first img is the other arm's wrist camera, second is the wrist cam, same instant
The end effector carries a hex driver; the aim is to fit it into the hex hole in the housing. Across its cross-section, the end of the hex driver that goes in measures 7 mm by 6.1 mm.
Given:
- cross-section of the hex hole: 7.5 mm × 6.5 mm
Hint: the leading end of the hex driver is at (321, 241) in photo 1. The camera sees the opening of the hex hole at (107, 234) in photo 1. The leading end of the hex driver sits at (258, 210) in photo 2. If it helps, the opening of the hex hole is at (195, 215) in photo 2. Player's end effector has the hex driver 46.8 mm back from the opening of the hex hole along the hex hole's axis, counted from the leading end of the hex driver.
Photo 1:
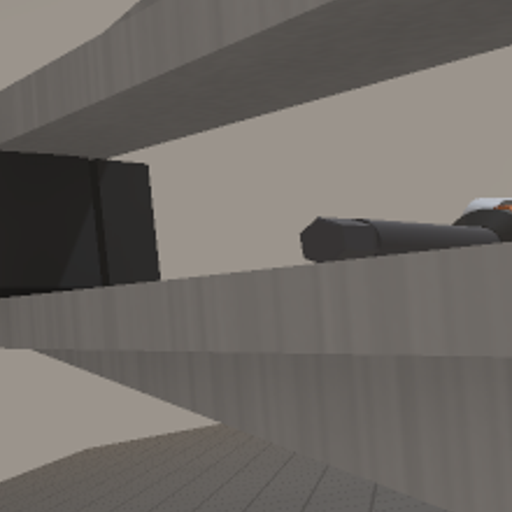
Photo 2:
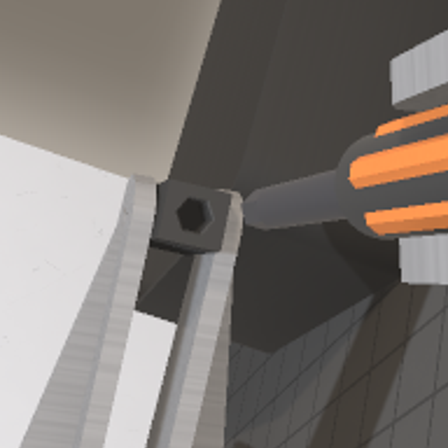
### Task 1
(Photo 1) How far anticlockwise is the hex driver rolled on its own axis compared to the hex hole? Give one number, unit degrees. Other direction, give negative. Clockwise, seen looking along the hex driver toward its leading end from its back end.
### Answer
-3

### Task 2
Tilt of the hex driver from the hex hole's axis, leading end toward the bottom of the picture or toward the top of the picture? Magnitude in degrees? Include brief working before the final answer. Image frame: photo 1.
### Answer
Leading end at (321, 241)
30 mm back along its center line: (417, 245)
If it were straight, that would be at (417, 245)
The difference has a component of 0.0 px toward the top of the picture
At about 6.55 px/mm, that's 0.0 / 6.55 = 0.0 mm
Its back end leans asin(0.0 / 30) = 0° that way
Answer: 0 degrees

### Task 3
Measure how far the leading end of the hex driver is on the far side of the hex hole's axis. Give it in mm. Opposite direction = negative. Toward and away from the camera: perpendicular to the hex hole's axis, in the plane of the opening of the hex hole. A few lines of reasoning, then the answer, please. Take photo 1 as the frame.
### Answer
Photo 1: leading end at (321, 241), hex hole at (107, 234)
Photo 2: leading end at (258, 210), hex hole at (195, 215)
Let g be the gap along the axis, d the offset away from photo 1's camera, and s the offset downward in photo 1
s ≈ -0.3 mm
In photo 1 it looks 28.4 mm out along the axis: 0.58 g - 0.81 d = 28.4
In photo 2 it looks 1.4 mm across the axis (down is positive): -0.97 d + 0.23 s = 1.4
Solving: g = 46.9 mm, d = -1.5 mm
Answer: -1.5

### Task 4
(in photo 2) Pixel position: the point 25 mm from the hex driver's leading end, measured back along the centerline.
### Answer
(306, 200)

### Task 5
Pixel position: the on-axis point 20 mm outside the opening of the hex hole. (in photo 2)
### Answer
(220, 210)

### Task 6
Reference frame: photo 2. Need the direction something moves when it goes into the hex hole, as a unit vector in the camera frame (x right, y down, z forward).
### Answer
[-0.26, 0.05, 0.96]

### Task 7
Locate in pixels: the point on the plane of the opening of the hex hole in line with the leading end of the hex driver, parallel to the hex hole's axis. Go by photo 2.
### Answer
(194, 222)

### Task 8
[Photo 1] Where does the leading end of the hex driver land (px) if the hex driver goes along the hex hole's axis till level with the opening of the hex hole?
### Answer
(118, 232)

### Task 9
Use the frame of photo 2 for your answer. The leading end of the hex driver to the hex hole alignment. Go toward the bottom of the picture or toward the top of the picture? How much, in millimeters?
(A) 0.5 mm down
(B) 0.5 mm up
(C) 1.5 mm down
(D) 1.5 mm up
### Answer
D

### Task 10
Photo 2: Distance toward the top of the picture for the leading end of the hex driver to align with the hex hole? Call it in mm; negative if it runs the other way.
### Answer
1.5
